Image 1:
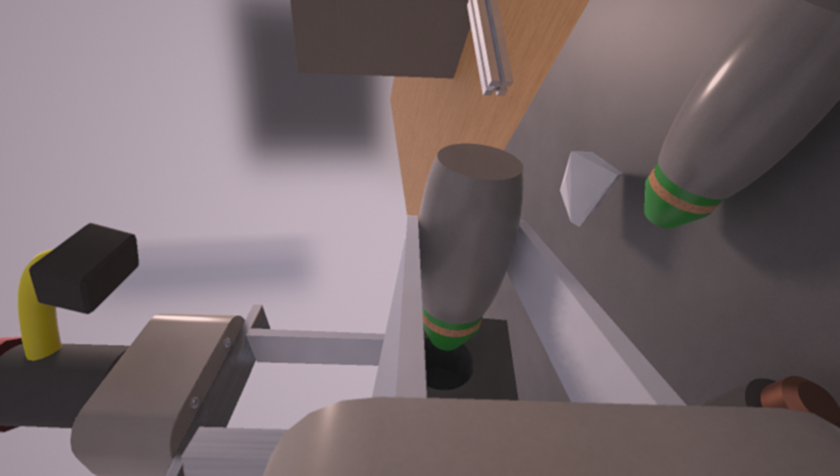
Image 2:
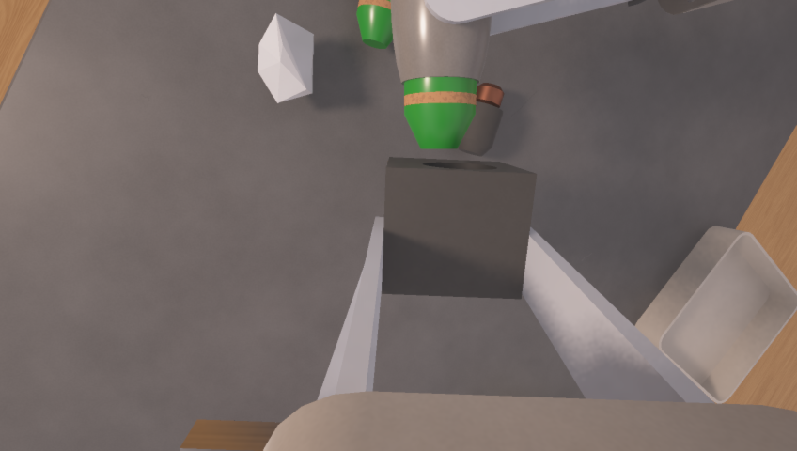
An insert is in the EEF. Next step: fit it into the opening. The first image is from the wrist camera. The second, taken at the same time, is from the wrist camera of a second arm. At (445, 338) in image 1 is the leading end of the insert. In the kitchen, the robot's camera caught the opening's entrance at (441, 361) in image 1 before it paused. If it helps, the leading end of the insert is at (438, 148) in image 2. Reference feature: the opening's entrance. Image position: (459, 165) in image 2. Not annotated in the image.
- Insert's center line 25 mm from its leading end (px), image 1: (453, 296)
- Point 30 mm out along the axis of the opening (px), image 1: (448, 314)
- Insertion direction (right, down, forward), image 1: [-0.06, 0.80, 0.60]
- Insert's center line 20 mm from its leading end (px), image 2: (439, 94)
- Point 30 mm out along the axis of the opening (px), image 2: (465, 84)
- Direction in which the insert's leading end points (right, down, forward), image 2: [0.00, 0.98, 0.20]
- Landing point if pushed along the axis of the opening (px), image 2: (437, 164)
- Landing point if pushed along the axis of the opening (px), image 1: (444, 346)
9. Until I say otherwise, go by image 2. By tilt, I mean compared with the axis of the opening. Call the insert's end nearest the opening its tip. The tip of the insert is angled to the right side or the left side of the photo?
It is angled to the right side.
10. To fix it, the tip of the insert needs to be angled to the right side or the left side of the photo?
It needs to be angled to the left side.
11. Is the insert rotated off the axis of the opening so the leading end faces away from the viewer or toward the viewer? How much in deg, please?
2° toward
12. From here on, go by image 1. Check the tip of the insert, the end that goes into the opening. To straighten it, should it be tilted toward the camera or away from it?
Away from it
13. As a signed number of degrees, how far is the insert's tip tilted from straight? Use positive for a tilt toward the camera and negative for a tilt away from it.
+3°
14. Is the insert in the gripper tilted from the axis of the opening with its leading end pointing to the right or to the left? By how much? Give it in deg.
2° left
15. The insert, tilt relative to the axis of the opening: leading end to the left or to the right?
Left
